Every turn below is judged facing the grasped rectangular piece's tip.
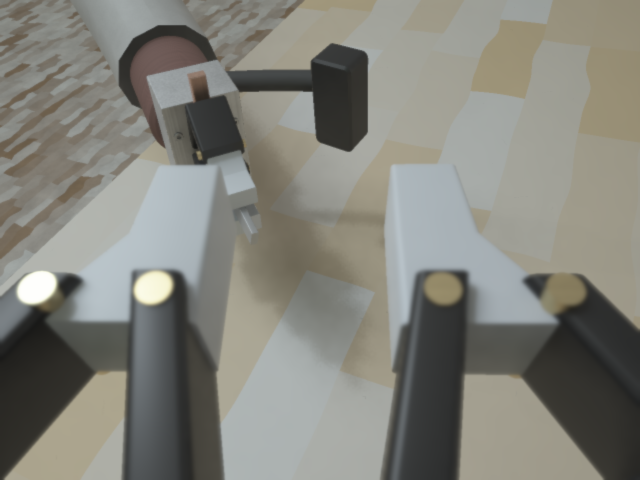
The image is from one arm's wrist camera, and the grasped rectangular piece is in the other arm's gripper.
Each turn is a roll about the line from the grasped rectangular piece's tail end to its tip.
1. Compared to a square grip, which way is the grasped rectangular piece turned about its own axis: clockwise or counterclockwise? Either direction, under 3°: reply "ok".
Clockwise
